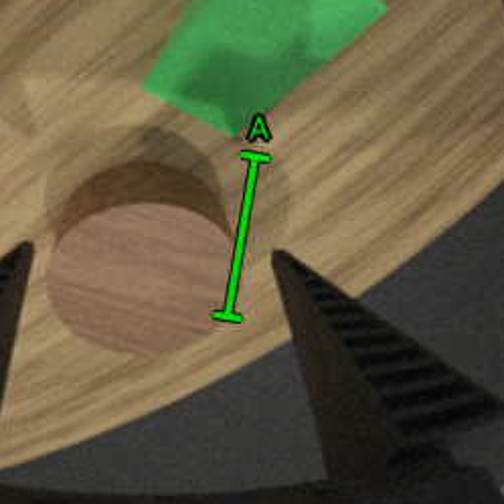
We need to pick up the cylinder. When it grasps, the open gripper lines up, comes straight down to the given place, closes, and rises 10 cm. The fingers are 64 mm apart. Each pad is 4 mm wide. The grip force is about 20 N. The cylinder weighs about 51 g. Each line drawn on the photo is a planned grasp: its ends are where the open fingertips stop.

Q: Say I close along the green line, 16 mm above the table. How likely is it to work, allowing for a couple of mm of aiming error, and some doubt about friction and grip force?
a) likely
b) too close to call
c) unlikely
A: c
